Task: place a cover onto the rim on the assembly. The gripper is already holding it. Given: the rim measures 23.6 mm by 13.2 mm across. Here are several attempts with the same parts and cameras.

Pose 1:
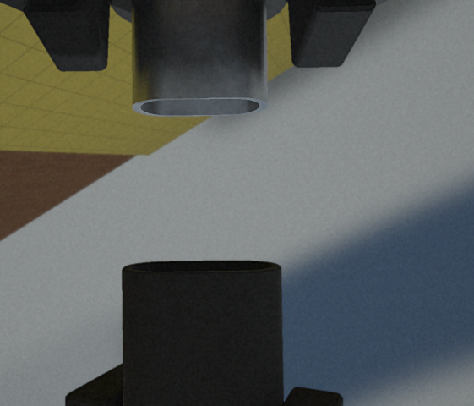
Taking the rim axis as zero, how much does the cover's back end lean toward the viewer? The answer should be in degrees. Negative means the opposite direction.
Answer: 0

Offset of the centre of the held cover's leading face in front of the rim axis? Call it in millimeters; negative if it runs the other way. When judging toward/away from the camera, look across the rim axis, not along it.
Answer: 0

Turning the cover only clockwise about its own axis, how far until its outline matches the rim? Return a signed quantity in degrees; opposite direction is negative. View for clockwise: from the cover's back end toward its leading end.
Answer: 0
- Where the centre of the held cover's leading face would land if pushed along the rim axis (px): (199, 107)

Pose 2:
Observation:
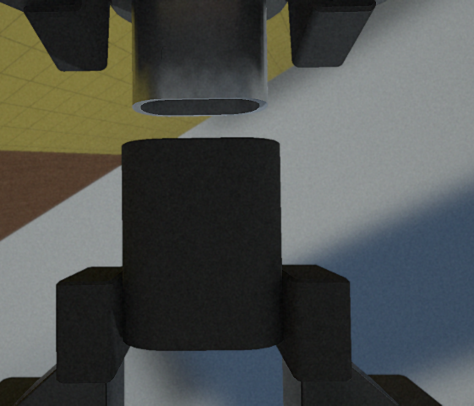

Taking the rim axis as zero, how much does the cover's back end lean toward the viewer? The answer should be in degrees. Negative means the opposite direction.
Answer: 0

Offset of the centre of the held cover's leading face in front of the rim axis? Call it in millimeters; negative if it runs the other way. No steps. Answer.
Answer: 0

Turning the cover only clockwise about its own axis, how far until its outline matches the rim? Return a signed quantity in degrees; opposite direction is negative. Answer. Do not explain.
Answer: 0
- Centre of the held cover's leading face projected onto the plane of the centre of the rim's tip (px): (200, 107)

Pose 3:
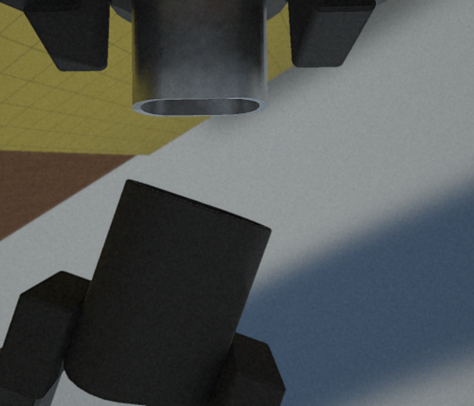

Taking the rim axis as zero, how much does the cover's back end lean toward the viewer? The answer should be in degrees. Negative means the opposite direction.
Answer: -4

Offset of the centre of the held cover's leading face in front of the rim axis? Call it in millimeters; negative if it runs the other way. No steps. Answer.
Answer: 0

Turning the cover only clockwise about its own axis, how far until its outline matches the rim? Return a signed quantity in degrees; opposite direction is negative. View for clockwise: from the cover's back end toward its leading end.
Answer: -25
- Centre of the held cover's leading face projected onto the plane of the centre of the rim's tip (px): (200, 108)

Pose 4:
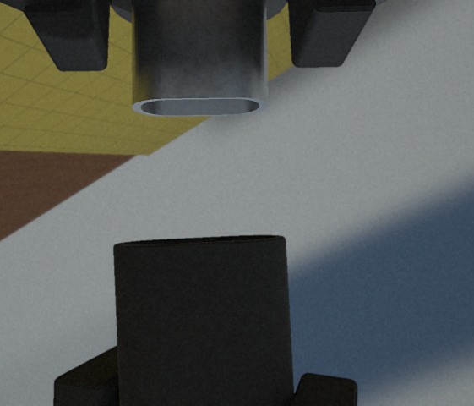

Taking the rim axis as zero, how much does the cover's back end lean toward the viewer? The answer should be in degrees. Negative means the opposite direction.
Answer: 0

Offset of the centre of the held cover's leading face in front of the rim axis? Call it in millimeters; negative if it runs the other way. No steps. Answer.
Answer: 6

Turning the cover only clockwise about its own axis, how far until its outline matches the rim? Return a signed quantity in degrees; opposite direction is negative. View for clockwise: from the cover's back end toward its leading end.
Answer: -2
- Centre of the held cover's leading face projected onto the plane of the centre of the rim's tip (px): (197, 99)

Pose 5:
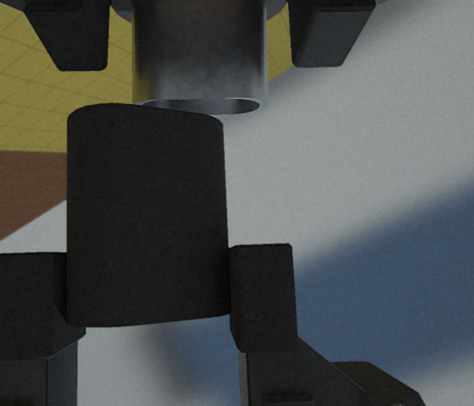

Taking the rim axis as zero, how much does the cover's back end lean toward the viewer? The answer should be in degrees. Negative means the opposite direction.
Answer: 6

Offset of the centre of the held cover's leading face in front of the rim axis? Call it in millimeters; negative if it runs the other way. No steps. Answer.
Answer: -1

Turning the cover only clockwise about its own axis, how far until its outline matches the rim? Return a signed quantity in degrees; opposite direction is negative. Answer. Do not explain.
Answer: -28
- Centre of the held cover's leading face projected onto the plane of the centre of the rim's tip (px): (147, 108)

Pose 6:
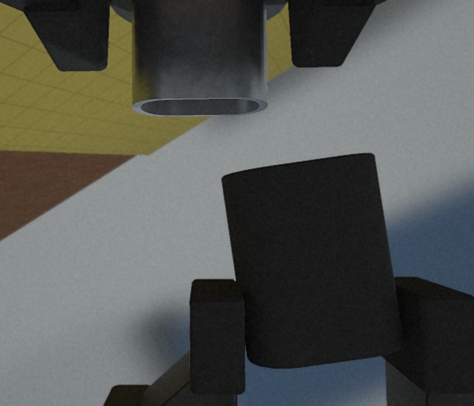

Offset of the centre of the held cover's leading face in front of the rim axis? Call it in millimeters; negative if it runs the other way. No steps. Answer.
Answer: -6

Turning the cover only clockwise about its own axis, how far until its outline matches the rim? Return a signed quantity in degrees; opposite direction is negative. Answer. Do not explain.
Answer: 0
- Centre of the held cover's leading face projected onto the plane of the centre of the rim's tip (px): (294, 111)
